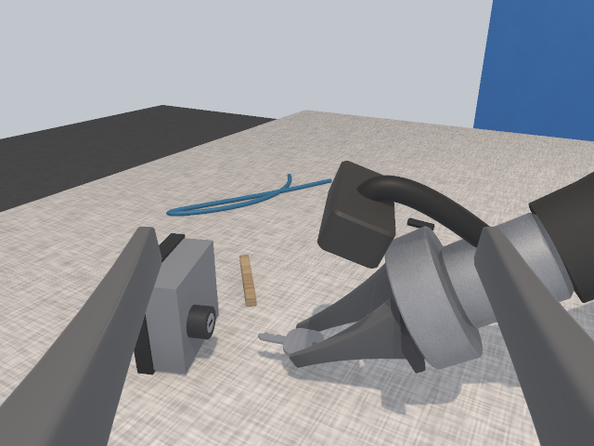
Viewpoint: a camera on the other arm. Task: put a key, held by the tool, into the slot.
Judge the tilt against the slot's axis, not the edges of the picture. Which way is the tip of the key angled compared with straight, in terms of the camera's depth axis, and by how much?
Away from the camera, 5°

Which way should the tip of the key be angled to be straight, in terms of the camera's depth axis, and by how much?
Toward the camera, 5°

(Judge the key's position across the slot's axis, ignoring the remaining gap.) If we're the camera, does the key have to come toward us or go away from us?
toward us

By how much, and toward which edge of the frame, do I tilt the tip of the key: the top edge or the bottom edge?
4° toward the bottom edge

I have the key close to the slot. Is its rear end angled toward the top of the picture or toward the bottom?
Bottom

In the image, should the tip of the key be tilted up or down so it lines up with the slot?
down

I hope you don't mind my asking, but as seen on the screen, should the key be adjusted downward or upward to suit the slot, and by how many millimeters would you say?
Upward, 4.7 mm

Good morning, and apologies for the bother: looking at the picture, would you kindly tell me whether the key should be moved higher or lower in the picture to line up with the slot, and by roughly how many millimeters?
Higher, by 4.7 mm
